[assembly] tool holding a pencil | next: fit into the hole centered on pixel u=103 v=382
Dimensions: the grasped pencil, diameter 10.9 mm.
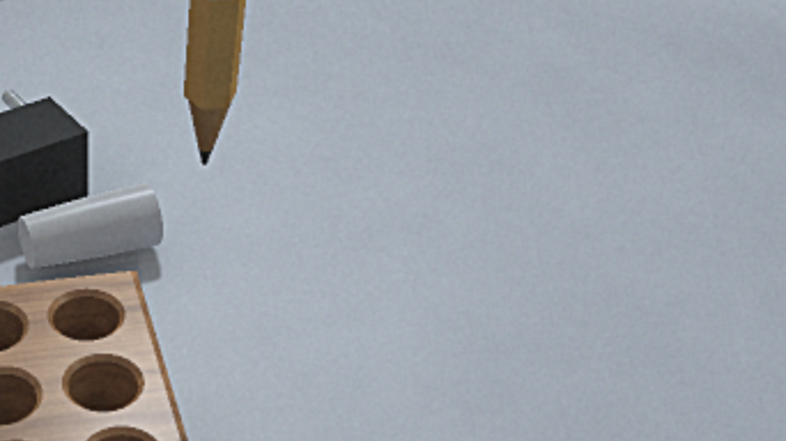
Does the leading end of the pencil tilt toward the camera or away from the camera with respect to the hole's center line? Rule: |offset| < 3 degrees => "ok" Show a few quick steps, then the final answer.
Leading end at [204, 163]
30 mm back along its center line: [213, 48]
If it were straight, that would be at [213, 39]
The difference has a component of 8.3 px toward the camera
At about 2.46 px/mm, that's 8.3 / 2.46 = 3.4 mm
Its top leans asin(3.4 / 30) = 7° that way, so its leading end points away from the camera
Answer: away
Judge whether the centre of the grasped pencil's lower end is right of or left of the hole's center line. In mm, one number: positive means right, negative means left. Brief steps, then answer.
Leading end at [204, 163], hole at [103, 382]
Gap along the axis ≈ 40.4 mm
Pushed straight in, it lands at [193, 305]
Its miss has a component of 86.8 px right
Scale that way ≈ 4.46 px/mm
Offset = 86.8 / 4.46 = 19.5 mm
Answer: 19.5
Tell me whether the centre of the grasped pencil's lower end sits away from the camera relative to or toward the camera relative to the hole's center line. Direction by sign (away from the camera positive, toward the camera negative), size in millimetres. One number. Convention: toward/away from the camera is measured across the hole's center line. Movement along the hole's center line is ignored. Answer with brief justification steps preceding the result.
Leading end at [204, 163], hole at [103, 382]
Gap along the axis ≈ 40.4 mm
Pushed straight in, it lands at [193, 305]
Its miss has a component of 80.6 px away from the camera
Scale that way ≈ 3.05 px/mm
Offset = 80.6 / 3.05 = 26.4 mm
Answer: 26.4
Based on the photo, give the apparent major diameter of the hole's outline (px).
71
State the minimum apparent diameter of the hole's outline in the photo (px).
50
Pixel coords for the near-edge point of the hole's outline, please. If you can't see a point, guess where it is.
[101, 407]
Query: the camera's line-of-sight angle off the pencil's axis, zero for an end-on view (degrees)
49
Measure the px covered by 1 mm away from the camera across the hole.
3.3
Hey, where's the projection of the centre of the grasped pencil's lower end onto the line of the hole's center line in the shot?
[104, 236]
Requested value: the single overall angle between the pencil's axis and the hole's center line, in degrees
6
